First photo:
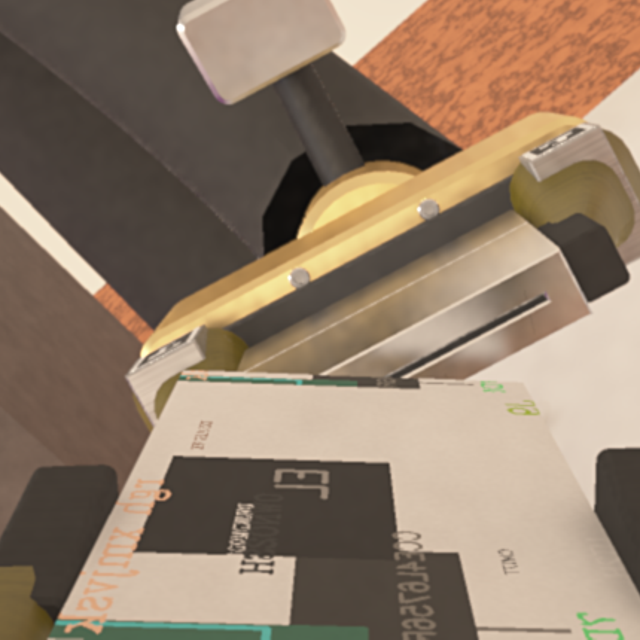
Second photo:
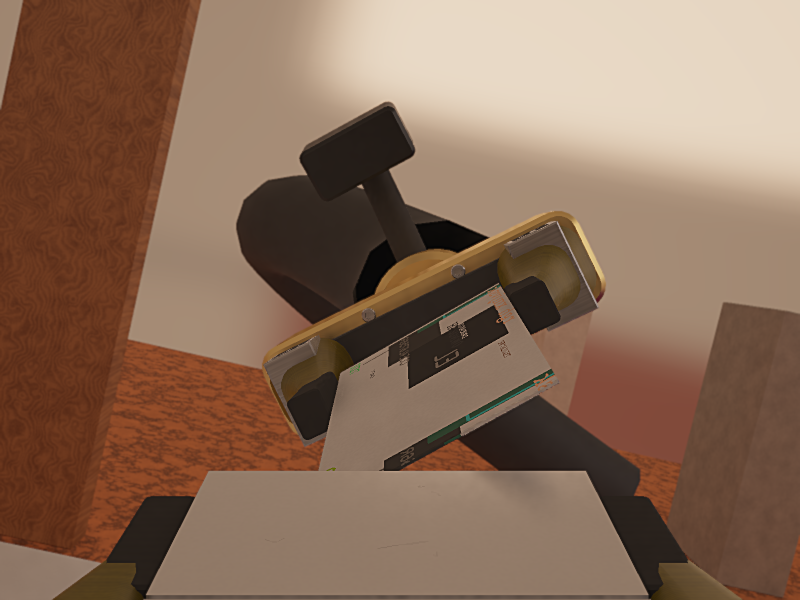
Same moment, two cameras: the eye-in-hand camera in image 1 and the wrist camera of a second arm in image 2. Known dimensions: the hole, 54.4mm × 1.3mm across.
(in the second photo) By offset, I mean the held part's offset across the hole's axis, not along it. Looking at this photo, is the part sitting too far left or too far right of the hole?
It's sitting too far right.

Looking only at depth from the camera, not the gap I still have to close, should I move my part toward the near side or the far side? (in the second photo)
Toward the far side.

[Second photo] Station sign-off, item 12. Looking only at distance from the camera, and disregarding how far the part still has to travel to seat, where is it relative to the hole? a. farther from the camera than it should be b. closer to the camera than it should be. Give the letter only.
b
